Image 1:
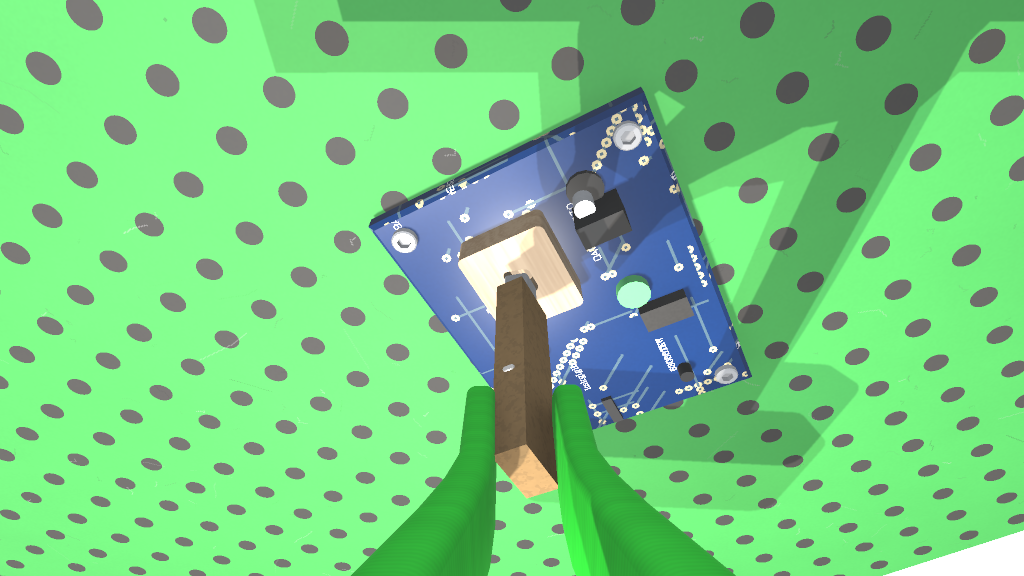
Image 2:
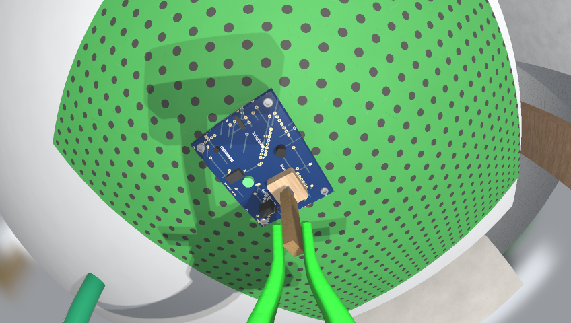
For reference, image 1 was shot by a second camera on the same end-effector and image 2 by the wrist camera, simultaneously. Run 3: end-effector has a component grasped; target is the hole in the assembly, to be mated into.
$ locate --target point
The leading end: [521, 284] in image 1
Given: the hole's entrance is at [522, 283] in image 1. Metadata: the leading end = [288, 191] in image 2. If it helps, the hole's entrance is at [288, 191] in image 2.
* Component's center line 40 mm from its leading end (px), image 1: [525, 443]
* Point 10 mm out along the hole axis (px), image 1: [522, 314]
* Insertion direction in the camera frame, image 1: [0.00, -0.59, 0.81]
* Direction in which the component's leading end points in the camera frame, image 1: [0.00, -0.58, 0.81]
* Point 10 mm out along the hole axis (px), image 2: [289, 201]
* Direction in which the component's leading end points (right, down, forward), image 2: [-0.04, -0.44, 0.90]
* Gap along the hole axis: 0.2 mm
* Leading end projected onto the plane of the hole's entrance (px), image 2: [288, 191]
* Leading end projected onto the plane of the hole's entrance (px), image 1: [521, 284]
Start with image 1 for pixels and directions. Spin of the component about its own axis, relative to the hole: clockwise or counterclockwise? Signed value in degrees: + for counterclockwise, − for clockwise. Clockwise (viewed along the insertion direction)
0
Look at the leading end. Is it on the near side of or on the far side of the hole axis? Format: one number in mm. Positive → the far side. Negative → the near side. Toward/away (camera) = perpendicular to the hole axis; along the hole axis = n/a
0.2
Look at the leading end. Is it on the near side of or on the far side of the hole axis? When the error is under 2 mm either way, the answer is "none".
none
